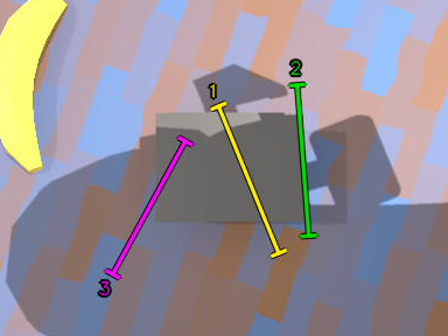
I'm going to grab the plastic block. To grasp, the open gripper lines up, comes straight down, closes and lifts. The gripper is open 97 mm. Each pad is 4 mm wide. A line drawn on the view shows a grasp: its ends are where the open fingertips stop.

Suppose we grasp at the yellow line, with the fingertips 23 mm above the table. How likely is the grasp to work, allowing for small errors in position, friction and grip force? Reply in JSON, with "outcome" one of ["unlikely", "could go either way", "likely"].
{"outcome": "likely"}
